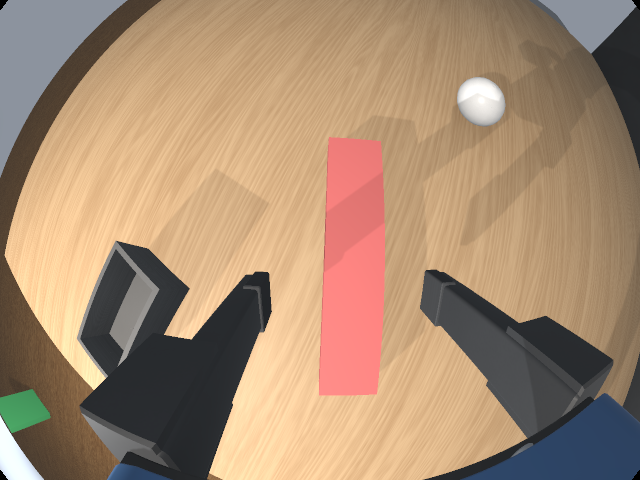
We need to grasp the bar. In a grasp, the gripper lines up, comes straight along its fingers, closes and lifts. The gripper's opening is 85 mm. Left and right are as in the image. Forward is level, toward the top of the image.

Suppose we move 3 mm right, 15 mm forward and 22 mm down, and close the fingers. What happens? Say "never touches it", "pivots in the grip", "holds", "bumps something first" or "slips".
holds
